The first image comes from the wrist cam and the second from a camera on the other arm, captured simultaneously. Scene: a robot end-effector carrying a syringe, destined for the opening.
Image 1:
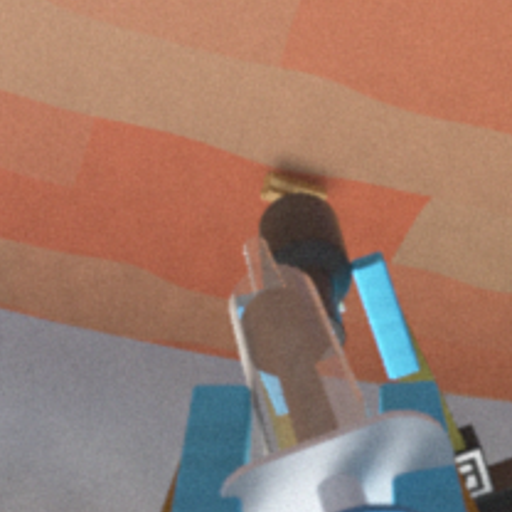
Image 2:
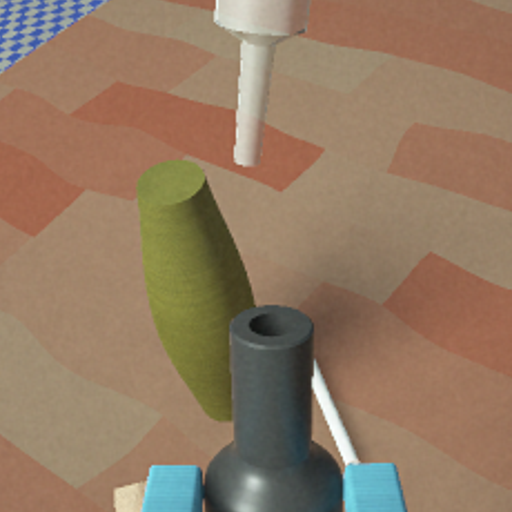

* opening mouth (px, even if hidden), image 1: (318, 338)
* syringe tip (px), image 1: (255, 246)
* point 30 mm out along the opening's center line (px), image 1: (333, 416)
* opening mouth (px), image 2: (271, 324)
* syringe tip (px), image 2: (247, 161)
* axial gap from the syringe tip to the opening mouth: 13.3 mm
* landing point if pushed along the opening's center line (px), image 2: (248, 231)
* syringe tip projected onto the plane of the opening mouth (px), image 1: (253, 219)
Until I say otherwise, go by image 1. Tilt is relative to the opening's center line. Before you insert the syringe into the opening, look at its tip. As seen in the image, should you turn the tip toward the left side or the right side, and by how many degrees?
The right side, 6 degrees
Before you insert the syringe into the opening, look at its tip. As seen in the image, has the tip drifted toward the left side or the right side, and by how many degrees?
The left side, 6 degrees
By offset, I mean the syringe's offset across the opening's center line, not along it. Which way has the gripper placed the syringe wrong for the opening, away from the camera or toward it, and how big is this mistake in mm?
Toward the camera, 31.4 mm.
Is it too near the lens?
Yes
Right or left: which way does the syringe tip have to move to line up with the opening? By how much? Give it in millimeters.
right, 10.6 mm
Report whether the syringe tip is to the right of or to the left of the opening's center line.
left
